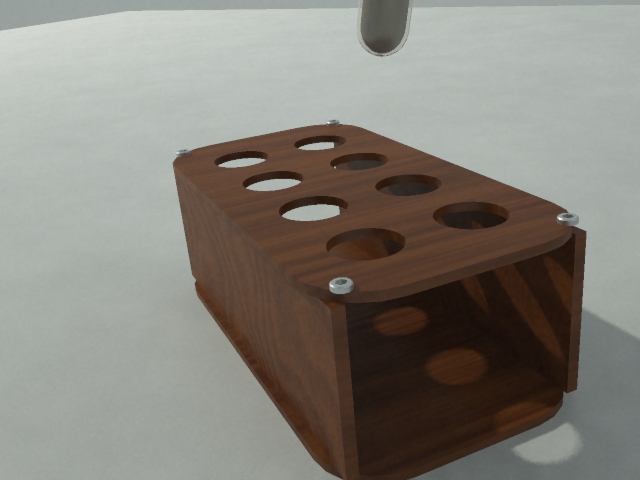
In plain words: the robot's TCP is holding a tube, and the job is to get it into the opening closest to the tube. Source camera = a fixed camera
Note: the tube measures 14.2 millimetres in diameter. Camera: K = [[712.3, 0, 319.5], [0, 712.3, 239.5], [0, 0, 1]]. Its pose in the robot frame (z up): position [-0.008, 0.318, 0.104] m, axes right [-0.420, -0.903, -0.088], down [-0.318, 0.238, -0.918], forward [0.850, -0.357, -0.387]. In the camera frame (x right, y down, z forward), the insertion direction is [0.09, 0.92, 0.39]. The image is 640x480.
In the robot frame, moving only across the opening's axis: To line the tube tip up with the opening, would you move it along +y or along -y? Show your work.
Move right ≈ -7.5 mm, along [-0.47, -0.88, 0.00]
Move to the far side ≈ -1.0 mm, along [0.88, -0.47, 0.00]
y: -7.5 × -0.88 + -1.0 × -0.47 = 7.1 mm
Answer: +y
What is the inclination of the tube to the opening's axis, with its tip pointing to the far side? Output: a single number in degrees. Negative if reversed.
3
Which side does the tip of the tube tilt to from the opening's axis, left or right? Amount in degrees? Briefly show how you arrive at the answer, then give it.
Tip at (379, 55)
10 mm back along its center line: (384, 17)
If it were straight, that would be at (377, 17)
The difference has a component of 6.4 px right
At about 3.78 px/mm, that's 6.4 / 3.78 = 1.7 mm
Its top leans asin(1.7 / 10) = 10° that way, so its tip points left
Answer: 10° left
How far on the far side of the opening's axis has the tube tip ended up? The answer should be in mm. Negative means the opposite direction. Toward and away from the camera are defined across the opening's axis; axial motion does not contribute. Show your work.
Tip at (379, 55), opening at (359, 161)
Gap along the axis ≈ 29.0 mm
Pushed straight in, it lands at (385, 158)
Its miss has a component of 1.0 px to the far side
Scale that way ≈ 1.01 px/mm
Offset = 1.0 / 1.01 = 1.0 mm
Answer: 1.0
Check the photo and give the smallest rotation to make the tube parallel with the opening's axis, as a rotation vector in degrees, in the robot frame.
[-7, 7, 0]
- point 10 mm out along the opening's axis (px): (356, 127)
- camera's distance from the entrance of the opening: 20.6 cm
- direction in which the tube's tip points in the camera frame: [-0.08, 0.89, 0.45]
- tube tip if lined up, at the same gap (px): (352, 58)
